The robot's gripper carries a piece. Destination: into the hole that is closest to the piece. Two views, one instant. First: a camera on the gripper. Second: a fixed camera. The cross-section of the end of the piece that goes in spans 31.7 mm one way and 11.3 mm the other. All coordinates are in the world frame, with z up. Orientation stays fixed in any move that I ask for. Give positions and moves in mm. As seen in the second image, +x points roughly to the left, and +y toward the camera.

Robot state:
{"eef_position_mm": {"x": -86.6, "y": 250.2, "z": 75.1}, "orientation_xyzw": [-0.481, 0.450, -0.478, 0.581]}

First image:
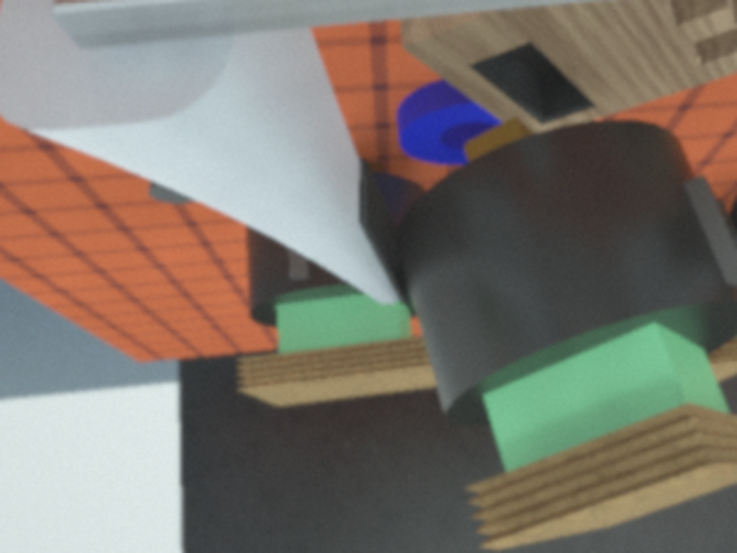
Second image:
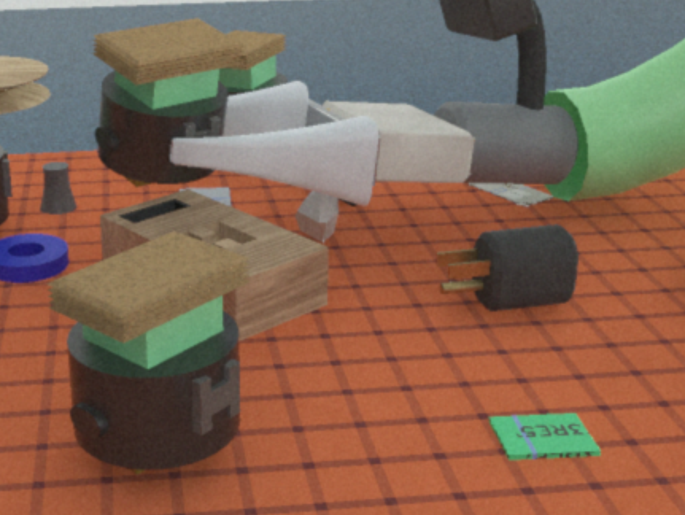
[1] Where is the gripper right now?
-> {"x": -86.6, "y": 250.2, "z": 75.1}
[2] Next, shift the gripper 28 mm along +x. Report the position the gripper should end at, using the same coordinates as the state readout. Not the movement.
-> {"x": -58.6, "y": 250.2, "z": 75.1}
